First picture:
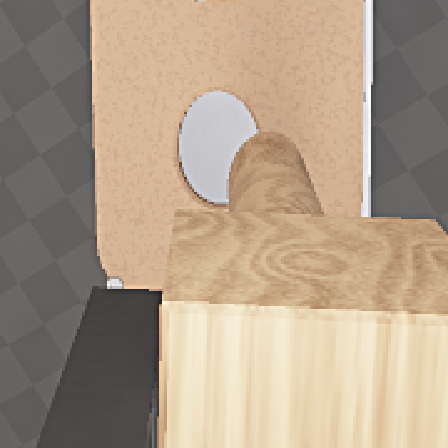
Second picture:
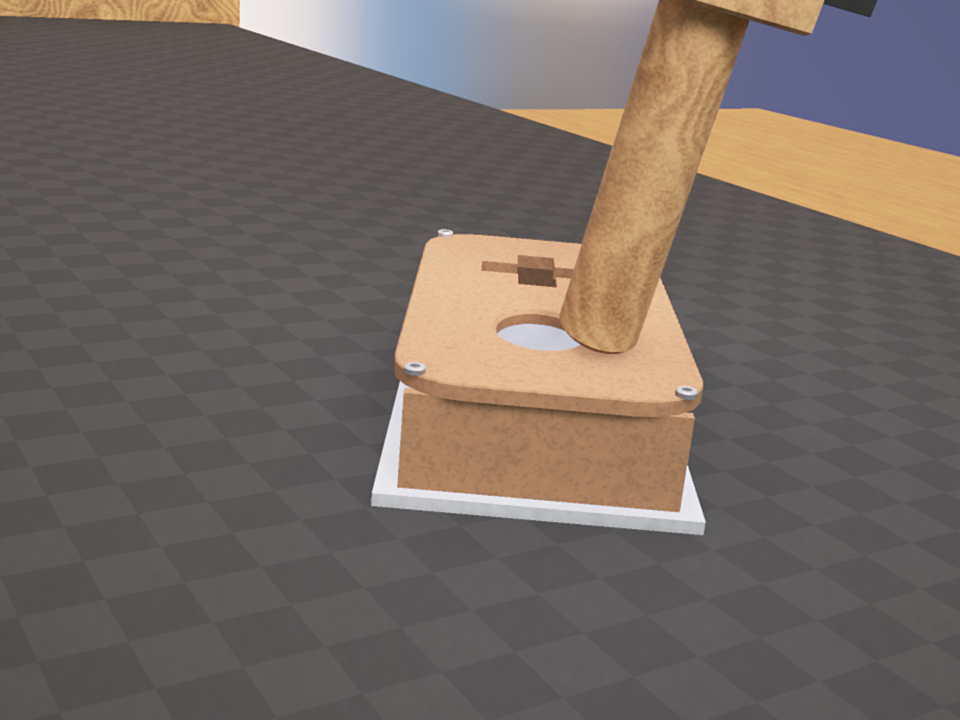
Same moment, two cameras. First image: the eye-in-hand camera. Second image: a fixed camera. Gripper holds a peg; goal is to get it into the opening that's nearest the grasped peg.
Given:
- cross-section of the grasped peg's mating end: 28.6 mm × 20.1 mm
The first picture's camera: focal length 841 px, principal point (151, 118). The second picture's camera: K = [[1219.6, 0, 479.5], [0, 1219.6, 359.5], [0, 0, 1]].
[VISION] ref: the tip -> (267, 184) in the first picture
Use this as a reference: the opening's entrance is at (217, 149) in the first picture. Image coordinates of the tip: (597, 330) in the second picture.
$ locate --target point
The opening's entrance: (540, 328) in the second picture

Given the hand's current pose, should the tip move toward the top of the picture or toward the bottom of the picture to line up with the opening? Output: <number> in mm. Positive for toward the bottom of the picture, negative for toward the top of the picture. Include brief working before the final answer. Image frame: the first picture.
Tip at (267, 184), opening at (217, 149)
Gap along the axis ≈ 3.4 mm
Pushed straight in, it lands at (268, 181)
Its miss has a component of 29.8 px toward the bottom of the picture
Scale that way ≈ 3.76 px/mm
Offset = 29.8 / 3.76 = 7.9 mm
=> -7.9
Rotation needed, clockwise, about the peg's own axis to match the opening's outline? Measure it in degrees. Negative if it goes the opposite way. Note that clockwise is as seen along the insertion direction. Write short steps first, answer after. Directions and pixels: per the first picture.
Across its tip, its midline runs from (232, 182) to (301, 185)
Matched to the opening, that would run from (232, 184) to (301, 183)
So it's rolled about 3° clockwise
=> -3
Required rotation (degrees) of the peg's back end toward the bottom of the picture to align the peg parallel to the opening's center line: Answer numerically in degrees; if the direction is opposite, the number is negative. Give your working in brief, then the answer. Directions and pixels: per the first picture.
Tip at (267, 184)
50 mm back along its center line: (281, 256)
If it were straight, that would be at (236, 234)
The difference has a component of 20.3 px toward the bottom of the picture
At about 4.88 px/mm, that's 20.3 / 4.88 = 4.2 mm
Its back end leans asin(4.2 / 50) = 5° that way, so its tip points toward the top of the picture
=> -5
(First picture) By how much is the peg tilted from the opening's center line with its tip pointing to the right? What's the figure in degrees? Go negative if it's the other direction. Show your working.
Tip at (267, 184)
50 mm back along its center line: (281, 256)
If it were straight, that would be at (236, 234)
The difference has a component of 44.5 px to the right
At about 5.03 px/mm, that's 44.5 / 5.03 = 8.8 mm
Its back end leans asin(8.8 / 50) = 10° that way, so its tip points to the left
=> -10
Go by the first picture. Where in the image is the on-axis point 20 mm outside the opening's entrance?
(202, 162)
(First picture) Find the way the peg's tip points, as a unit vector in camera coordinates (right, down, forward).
[0.08, -0.21, 0.97]
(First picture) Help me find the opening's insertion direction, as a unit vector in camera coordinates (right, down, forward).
[0.25, -0.13, 0.96]
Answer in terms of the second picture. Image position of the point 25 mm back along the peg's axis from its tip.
(628, 237)
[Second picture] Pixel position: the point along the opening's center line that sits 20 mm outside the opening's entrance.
(548, 252)
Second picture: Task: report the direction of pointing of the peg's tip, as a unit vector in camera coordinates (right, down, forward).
[-0.25, 0.87, 0.41]
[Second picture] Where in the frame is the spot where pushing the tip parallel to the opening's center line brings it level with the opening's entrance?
(595, 344)
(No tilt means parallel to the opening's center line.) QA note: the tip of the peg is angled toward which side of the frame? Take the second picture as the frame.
Left
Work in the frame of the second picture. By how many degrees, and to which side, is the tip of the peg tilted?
10° to the left
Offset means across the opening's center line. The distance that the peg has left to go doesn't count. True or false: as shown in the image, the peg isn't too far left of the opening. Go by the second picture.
True
